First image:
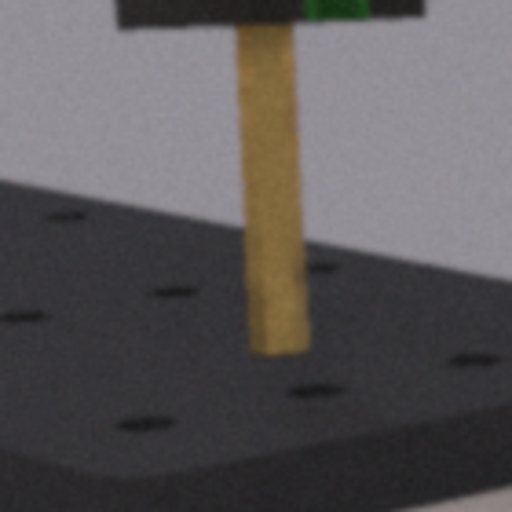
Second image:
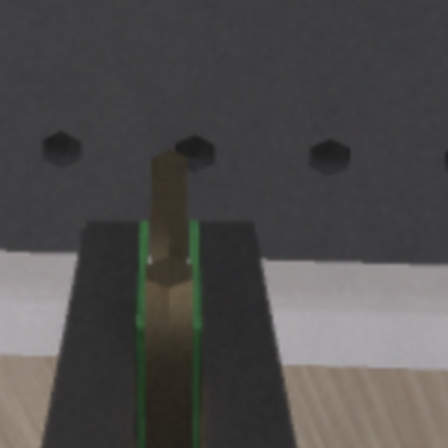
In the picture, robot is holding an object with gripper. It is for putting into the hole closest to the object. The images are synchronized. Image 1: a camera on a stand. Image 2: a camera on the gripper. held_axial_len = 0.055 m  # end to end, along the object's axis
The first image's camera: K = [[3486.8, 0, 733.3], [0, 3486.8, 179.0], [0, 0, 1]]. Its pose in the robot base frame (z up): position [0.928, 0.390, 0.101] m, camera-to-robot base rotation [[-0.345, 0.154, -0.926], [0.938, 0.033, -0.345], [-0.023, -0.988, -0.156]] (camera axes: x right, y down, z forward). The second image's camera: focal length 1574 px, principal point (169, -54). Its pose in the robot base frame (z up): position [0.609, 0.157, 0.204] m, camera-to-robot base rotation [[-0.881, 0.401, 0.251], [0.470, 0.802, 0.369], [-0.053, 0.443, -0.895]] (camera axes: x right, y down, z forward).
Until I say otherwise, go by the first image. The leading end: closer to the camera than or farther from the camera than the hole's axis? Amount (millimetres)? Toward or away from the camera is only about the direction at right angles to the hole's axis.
Closer, 1.2 mm
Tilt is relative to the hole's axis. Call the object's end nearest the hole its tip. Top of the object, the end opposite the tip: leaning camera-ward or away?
Away
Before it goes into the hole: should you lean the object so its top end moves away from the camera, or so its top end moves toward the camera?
toward
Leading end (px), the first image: (280, 354)
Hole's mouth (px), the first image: (316, 391)
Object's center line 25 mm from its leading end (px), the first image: (265, 61)
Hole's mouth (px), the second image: (195, 153)
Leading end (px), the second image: (169, 165)
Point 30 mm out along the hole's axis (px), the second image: (184, 307)
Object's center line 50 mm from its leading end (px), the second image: (169, 423)
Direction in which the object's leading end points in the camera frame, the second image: [0.00, -0.36, 0.93]
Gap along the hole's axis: 3.6 mm
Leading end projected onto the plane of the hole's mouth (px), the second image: (170, 149)
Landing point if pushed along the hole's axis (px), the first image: (282, 395)
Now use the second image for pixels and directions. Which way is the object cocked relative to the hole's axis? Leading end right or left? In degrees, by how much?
Left, 3°
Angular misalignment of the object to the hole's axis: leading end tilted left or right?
Left
